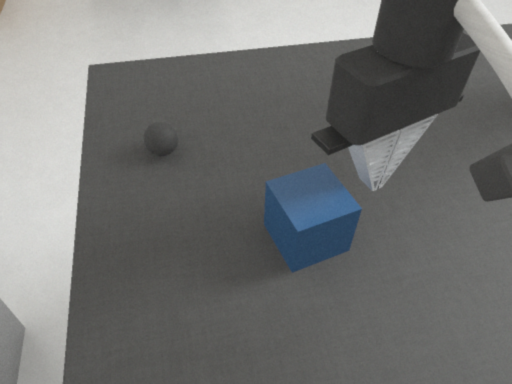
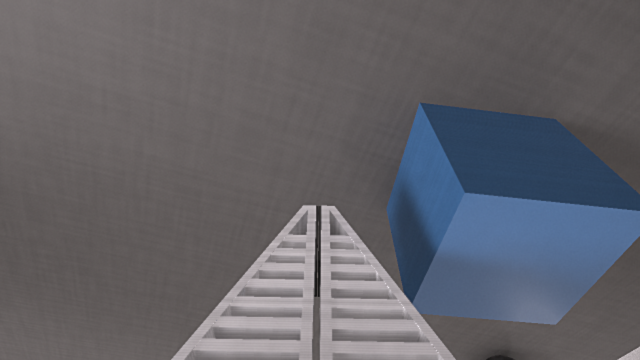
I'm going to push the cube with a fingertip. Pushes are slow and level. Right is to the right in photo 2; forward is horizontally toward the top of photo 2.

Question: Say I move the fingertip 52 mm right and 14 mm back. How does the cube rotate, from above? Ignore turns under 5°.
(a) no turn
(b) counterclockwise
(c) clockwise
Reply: b
